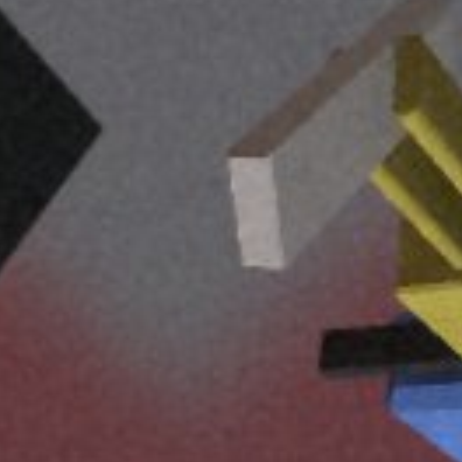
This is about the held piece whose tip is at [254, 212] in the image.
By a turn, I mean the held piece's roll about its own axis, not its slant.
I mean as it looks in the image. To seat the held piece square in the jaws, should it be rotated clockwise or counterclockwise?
Counterclockwise
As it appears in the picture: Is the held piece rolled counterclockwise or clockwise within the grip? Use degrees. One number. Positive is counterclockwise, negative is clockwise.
-12
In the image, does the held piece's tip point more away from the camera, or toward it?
Toward
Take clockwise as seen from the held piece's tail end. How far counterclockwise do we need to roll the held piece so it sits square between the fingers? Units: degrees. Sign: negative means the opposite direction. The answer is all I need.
-12
